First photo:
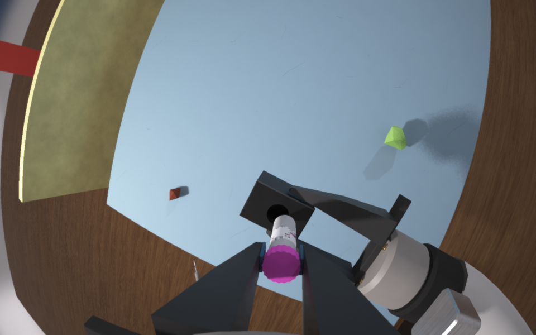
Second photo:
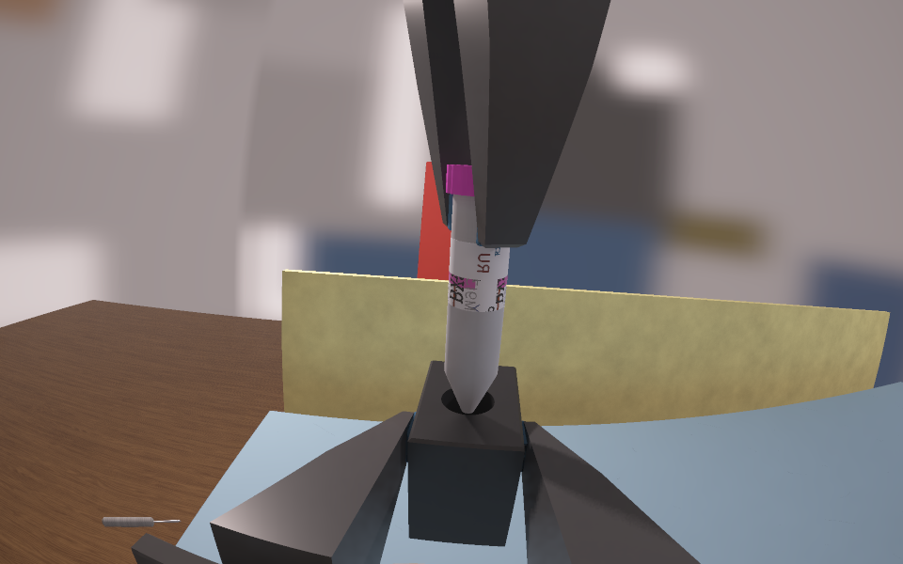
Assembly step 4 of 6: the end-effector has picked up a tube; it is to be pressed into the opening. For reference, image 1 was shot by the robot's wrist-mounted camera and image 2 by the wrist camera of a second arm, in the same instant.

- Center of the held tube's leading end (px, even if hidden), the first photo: (285, 218)
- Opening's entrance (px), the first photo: (277, 214)
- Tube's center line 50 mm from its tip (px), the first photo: (282, 248)
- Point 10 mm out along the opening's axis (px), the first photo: (277, 219)
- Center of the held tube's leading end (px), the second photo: (467, 409)
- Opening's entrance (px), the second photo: (468, 399)
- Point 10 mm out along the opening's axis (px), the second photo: (470, 372)
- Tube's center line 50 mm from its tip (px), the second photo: (480, 246)
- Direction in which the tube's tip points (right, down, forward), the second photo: [-0.05, 0.96, 0.29]
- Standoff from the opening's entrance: 0.3 mm
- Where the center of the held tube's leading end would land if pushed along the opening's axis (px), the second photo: (467, 410)
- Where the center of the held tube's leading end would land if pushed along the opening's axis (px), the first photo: (285, 218)
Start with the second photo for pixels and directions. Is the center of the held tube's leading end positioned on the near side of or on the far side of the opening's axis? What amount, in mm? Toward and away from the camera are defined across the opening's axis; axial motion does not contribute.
Near side, 6.2 mm
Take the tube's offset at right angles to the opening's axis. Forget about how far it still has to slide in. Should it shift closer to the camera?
No
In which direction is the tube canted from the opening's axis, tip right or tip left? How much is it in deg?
0.0°
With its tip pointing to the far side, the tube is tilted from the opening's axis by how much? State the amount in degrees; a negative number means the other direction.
-0.1
